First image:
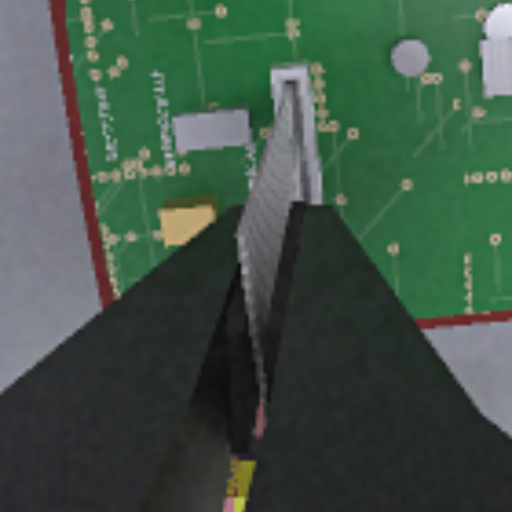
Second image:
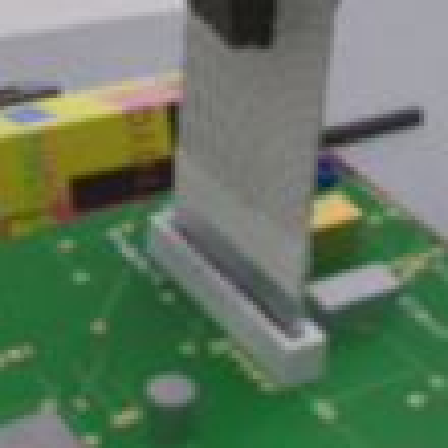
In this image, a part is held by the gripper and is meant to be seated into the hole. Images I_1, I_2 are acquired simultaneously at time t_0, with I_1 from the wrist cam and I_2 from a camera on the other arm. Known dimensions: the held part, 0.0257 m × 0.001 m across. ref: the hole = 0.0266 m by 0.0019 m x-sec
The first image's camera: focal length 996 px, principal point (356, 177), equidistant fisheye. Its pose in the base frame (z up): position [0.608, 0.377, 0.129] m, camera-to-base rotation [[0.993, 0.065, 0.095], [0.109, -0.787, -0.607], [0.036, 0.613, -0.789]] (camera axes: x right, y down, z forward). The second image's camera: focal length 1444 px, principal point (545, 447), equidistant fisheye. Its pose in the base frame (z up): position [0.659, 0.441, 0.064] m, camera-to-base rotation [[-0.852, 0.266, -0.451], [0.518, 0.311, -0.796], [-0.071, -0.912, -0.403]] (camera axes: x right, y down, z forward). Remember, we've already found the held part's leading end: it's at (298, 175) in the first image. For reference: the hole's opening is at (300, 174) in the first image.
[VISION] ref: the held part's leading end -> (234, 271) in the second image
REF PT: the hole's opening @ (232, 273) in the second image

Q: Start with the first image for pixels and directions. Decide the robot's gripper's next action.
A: It's lined up and straight, so slide it straight in.
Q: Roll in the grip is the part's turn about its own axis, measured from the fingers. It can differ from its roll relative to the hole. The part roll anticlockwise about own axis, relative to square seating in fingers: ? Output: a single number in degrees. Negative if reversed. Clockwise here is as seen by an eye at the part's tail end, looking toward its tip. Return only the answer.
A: 6
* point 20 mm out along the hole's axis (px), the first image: (291, 222)
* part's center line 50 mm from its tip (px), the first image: (270, 333)
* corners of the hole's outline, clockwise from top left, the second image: (166, 219), (180, 215), (306, 334), (291, 339)
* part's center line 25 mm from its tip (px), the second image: (249, 67)
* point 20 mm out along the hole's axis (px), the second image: (244, 113)
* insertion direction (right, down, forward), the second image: [-0.18, 0.76, 0.63]
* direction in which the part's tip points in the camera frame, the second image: [-0.18, 0.76, 0.63]
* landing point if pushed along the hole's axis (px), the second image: (234, 272)
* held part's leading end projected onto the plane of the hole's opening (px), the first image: (299, 175)
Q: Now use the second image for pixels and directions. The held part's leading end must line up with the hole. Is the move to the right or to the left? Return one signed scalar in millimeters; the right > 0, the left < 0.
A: -0.2
